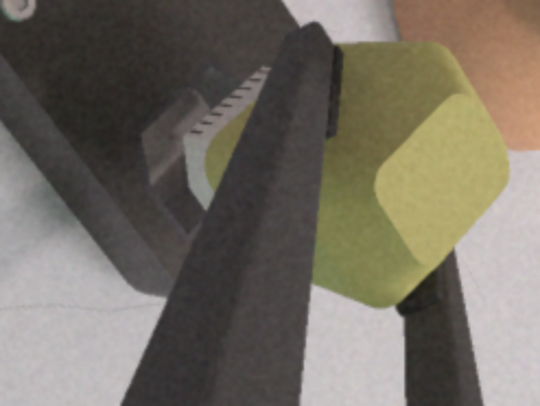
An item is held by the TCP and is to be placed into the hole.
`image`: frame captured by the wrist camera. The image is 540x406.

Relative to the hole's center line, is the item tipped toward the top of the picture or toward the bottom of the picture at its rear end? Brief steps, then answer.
Leading end at (251, 143)
30 mm back along its center line: (386, 167)
If it were straight, that would be at (411, 135)
The difference has a component of 29.8 px toward the bottom of the picture
At about 9.66 px/mm, that's 29.8 / 9.66 = 3.1 mm
Its rear end leans asin(3.1 / 30) = 6° that way, so its leading end points toward the top of the picture
Final answer: Down

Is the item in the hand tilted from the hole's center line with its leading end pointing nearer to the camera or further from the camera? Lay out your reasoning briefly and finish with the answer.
If it were straight, the item would be seen about 35° from end-on
It's seen about 28° from end-on
Its rear end leans 35 - 28 = 7° nearer to the camera, so its leading end points further from the camera
Final answer: Further

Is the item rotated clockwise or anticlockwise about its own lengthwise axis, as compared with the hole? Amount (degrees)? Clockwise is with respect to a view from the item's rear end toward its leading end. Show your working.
Across its leading end, its midline runs from (194, 195) to (304, 95)
Matched to the hole, that would run from (195, 197) to (303, 93)
So it's rolled about 2° clockwise
Final answer: 2 degrees clockwise
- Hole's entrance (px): (206, 140)
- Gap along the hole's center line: 12.1 mm
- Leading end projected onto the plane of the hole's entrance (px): (202, 145)
